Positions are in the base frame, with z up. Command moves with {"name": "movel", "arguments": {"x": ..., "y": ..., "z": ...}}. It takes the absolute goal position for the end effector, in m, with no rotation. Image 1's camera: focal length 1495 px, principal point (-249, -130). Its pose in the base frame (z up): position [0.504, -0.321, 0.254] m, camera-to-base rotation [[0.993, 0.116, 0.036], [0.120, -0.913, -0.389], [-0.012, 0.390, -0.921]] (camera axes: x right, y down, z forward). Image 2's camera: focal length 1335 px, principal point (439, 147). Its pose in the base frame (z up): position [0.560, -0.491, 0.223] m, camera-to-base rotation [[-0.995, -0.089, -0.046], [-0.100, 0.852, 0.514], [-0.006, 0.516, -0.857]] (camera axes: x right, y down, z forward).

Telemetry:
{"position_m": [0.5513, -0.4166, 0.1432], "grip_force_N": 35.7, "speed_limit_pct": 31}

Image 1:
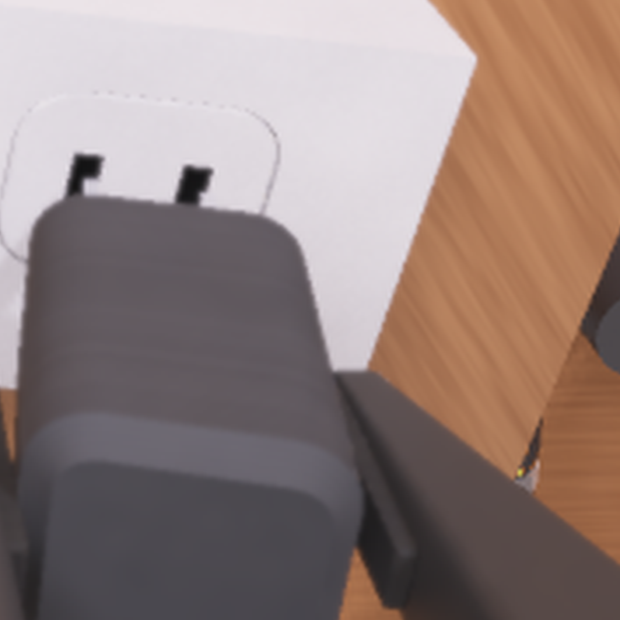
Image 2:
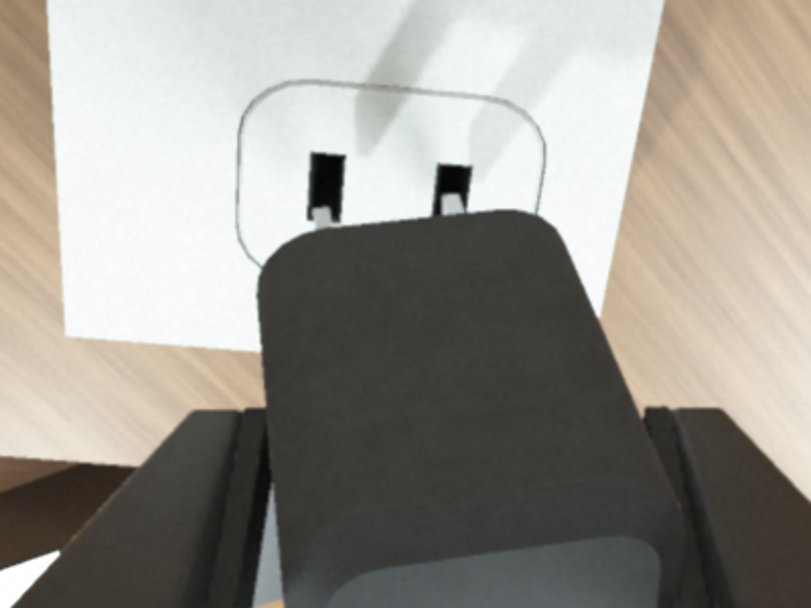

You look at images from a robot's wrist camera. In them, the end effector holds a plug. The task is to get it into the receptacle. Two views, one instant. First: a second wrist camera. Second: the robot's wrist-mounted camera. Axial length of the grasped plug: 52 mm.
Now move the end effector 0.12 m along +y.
{"name": "movel", "arguments": {"x": 0.5513, "y": -0.2966, "z": 0.1432}}
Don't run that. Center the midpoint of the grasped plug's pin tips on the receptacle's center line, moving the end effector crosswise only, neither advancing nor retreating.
{"name": "movel", "arguments": {"x": 0.5514, "y": -0.4174, "z": 0.1432}}
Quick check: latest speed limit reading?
31%
